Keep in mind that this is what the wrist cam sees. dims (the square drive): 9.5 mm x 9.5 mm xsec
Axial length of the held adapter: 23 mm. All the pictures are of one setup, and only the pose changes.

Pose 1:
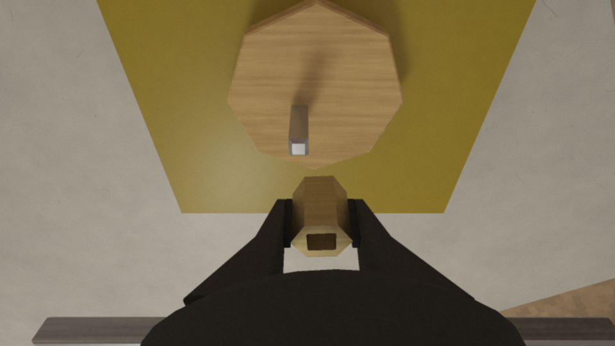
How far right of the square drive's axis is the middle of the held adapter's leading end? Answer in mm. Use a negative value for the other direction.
8.8

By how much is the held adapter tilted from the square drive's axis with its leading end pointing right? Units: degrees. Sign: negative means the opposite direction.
0

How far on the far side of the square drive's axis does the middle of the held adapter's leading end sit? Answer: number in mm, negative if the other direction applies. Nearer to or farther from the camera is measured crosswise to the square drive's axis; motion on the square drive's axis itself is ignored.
0.3

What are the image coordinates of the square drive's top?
(298, 149)

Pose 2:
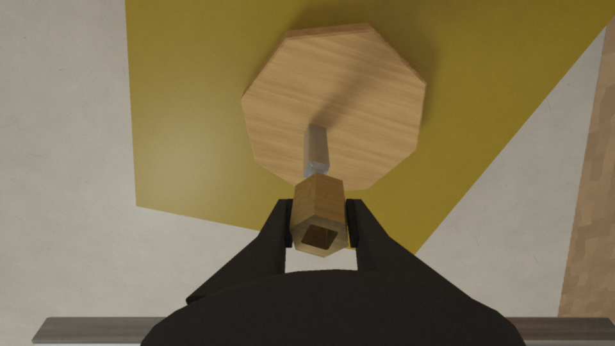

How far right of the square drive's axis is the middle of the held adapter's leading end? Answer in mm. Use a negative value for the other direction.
1.4

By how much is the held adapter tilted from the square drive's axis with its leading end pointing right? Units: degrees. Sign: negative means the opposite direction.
3

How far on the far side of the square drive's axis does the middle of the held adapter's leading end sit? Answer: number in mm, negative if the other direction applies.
0.4

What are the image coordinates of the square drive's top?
(316, 174)
